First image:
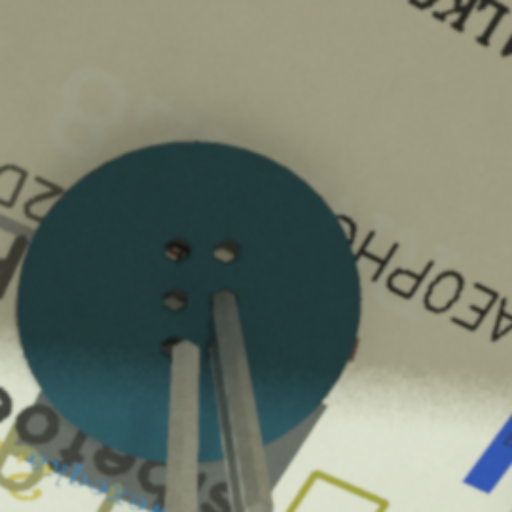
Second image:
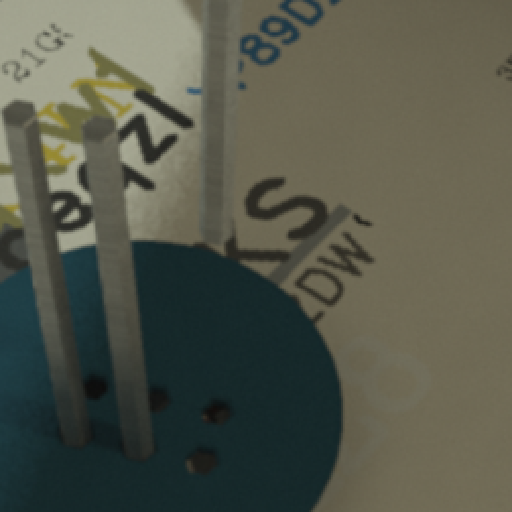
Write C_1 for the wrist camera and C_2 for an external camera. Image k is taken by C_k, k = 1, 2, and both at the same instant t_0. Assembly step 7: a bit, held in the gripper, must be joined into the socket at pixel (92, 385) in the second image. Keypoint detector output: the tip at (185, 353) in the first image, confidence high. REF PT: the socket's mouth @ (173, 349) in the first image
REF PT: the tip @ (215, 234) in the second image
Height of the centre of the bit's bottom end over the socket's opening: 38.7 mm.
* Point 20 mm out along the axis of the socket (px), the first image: (179, 405)
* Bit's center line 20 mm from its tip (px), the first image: (183, 419)
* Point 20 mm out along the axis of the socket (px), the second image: (79, 300)
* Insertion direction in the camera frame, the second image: [-0.03, 0.49, 0.87]
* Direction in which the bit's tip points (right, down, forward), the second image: [-0.07, 0.54, 0.84]
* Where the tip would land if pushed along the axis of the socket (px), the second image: (223, 407)
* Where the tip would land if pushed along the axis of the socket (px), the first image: (174, 246)
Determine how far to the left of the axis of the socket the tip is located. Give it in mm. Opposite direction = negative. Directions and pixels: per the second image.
-17.8
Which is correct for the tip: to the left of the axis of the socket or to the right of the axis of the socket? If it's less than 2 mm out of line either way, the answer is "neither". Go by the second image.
Right
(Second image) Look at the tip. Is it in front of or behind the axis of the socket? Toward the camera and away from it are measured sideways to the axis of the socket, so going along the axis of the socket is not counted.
In front
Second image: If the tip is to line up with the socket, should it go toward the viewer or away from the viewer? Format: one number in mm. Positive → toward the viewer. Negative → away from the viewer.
-5.8
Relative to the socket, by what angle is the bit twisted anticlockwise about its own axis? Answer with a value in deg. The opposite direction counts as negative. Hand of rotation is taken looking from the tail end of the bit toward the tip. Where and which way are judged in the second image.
1
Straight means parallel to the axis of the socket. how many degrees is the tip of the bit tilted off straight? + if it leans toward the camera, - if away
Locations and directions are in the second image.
+3°
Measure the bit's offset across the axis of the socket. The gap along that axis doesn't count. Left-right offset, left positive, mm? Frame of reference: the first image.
-1.8 mm
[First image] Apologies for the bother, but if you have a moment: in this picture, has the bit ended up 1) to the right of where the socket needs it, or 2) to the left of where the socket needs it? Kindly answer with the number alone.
1
